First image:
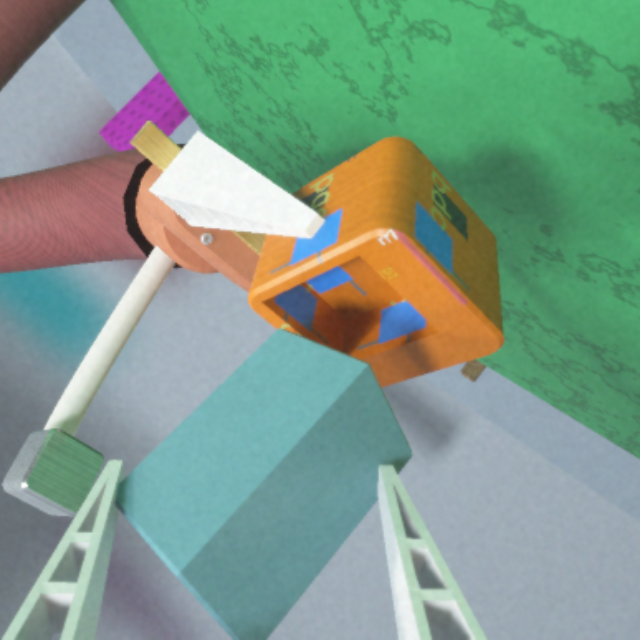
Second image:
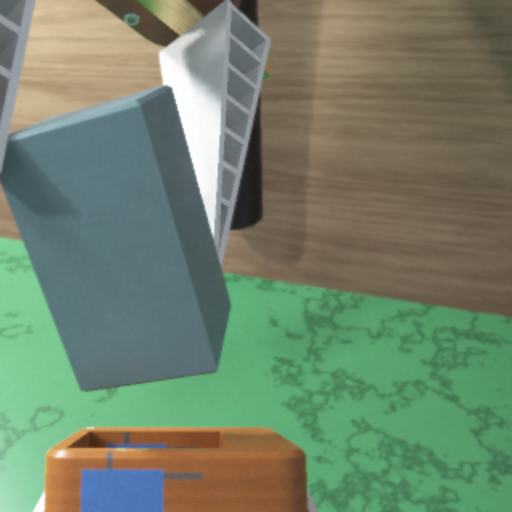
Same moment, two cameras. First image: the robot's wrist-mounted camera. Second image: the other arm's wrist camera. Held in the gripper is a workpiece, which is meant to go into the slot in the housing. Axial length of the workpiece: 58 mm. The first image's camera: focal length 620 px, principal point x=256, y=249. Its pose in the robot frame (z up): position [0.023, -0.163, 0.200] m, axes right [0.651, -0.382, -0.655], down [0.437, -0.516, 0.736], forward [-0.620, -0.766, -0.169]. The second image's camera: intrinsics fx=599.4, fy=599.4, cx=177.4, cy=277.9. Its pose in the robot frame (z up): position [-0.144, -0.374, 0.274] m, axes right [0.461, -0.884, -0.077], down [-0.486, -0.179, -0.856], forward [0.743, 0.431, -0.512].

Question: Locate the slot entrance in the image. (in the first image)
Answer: x=348, y=316
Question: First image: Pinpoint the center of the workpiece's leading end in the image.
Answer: x=345, y=387
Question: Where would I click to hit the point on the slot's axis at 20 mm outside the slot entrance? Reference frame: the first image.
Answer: x=339, y=377
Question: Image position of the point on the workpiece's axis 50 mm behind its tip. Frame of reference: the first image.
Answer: x=203, y=543
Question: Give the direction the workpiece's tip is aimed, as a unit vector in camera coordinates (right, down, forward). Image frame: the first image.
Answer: [0.69, -0.61, 0.40]
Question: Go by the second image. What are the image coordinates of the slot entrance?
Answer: x=151, y=438
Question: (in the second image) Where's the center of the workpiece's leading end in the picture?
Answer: x=162, y=348
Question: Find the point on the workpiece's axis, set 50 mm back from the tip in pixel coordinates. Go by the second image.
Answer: x=98, y=149
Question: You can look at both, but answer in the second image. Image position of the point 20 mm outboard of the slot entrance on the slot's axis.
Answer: x=152, y=354
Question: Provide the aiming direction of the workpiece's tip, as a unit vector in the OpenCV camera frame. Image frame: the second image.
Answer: [0.27, 0.90, 0.34]
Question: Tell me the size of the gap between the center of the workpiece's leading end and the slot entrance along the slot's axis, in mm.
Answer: 21.4 mm
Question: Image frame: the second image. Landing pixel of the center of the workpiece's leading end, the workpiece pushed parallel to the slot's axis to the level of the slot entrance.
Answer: x=162, y=438
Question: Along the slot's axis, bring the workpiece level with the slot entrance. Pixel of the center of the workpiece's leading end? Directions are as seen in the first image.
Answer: x=354, y=321
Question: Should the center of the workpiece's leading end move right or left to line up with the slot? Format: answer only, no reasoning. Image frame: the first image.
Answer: Left
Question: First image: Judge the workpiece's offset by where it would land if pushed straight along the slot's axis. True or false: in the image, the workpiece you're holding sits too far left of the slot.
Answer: False
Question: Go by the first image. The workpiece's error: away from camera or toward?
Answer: Away from the camera.
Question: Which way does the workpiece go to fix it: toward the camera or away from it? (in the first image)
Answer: Toward the camera, 1.7 mm.
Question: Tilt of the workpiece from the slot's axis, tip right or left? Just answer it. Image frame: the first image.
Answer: Right
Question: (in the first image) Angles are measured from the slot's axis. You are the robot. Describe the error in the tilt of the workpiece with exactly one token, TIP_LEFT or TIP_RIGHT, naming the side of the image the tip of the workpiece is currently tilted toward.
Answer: TIP_RIGHT
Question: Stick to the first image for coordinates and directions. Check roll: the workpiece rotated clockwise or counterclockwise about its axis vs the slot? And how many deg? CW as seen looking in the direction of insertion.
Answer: Clockwise, 14 degrees
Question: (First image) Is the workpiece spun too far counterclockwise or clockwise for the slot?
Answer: Clockwise
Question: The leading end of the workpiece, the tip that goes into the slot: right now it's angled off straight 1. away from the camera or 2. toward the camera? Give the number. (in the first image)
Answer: 2
